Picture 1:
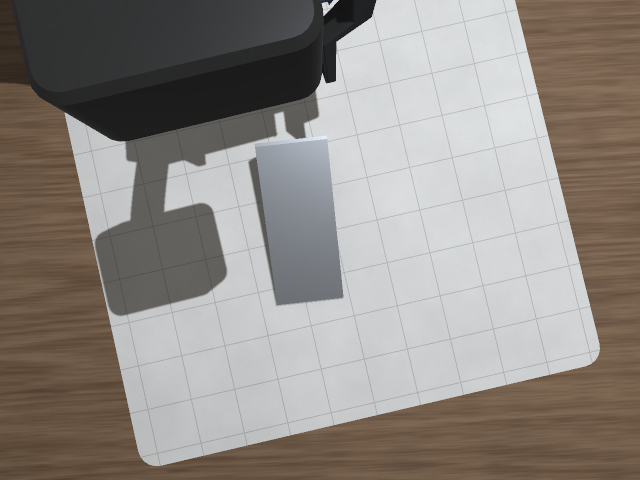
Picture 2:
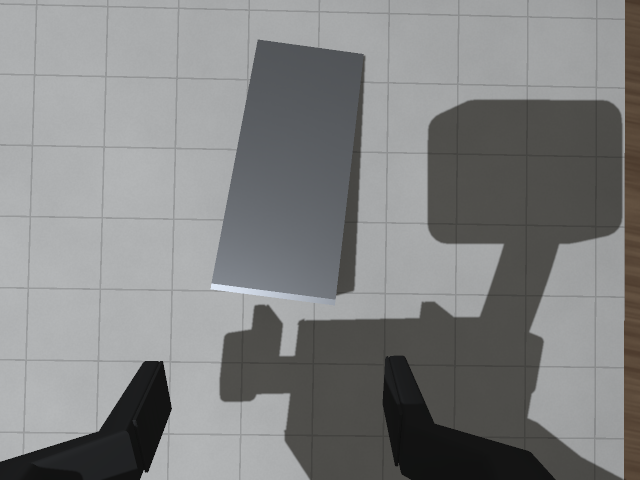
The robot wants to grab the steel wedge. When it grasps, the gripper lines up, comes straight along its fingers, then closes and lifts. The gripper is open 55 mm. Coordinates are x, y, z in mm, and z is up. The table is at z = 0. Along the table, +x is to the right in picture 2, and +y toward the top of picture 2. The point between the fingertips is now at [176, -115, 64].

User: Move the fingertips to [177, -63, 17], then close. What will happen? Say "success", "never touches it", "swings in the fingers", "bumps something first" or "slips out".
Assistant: success

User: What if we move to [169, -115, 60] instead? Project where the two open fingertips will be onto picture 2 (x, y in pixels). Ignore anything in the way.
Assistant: [144, 380] and [353, 375]

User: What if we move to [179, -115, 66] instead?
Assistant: [175, 388] and [395, 383]
